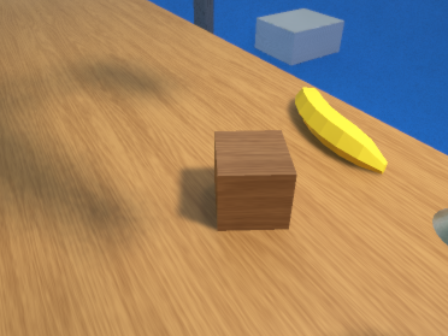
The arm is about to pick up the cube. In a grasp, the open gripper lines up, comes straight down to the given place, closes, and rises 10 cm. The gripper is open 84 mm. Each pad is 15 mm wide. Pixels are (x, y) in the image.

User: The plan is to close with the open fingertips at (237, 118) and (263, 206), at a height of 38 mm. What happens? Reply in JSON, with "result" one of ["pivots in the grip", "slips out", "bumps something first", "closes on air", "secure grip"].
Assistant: {"result": "secure grip"}
